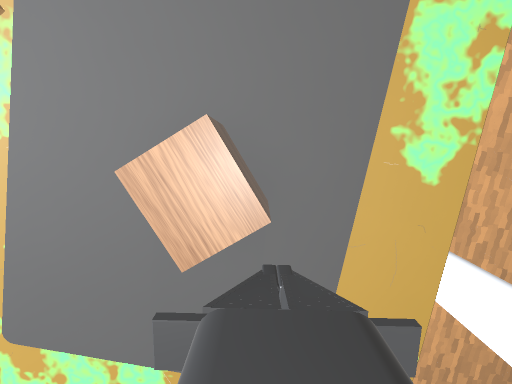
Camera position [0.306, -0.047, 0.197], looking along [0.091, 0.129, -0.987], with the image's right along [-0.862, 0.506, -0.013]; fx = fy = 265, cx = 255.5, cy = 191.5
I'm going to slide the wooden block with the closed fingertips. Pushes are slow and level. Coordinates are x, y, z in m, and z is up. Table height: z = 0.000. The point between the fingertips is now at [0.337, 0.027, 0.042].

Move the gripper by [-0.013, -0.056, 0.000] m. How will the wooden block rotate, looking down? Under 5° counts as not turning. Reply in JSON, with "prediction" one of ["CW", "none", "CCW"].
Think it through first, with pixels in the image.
The push goes from [276, 278] to [247, 191].
In the image, it goes mostly up.
The center of mass is at [205, 188]. Projected to the push's height, it's at [201, 191].
The push's line passes right of the center of mass.
Pushing up, right of the center of mass, turns it counterclockwise.
Answer: {"prediction": "CCW"}
